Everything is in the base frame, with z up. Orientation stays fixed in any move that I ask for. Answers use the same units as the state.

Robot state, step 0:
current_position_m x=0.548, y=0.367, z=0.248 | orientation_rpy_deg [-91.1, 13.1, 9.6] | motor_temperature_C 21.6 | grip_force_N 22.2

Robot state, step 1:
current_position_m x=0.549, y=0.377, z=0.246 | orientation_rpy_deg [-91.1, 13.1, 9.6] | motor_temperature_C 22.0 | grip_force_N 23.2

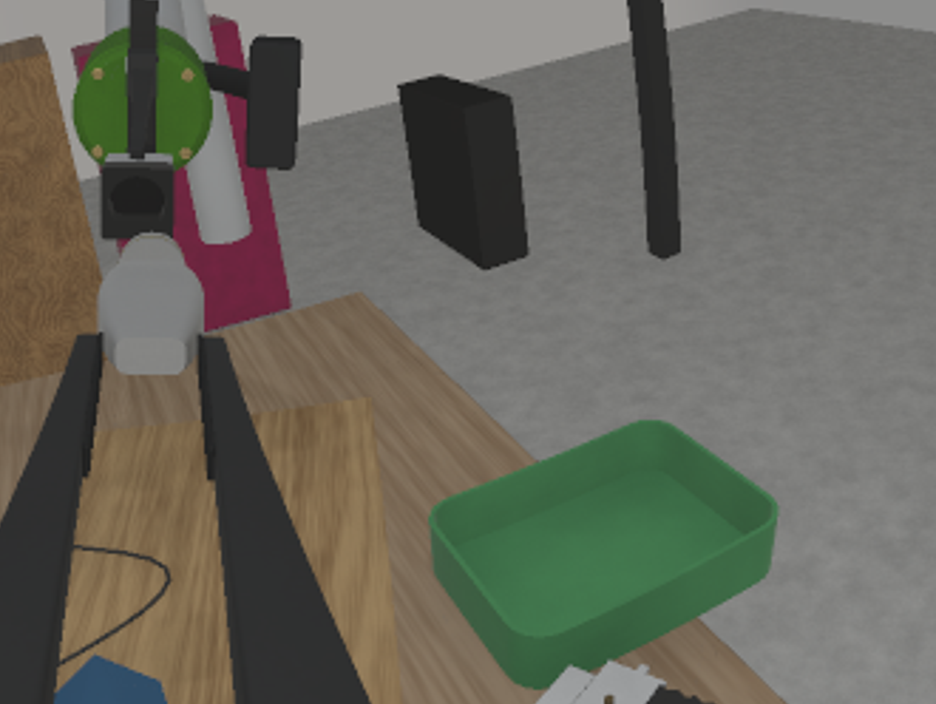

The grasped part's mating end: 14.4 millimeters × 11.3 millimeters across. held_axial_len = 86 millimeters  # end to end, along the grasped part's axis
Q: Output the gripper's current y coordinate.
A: 0.377 m
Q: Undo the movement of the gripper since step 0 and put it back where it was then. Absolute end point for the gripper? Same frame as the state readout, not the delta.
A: x=0.548, y=0.367, z=0.248
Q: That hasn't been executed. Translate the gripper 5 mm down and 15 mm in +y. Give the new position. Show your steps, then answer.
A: Now at x=0.549, y=0.377, z=0.246
Move by x=0.000, y=0.015, z=-0.005
x: 0.549 + 0.000 = 0.549
y: 0.377 + 0.015 = 0.392
z: 0.246 - 0.005 = 0.241
Final answer: x=0.549, y=0.392, z=0.241
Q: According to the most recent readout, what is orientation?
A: [-91.1, 13.1, 9.6]
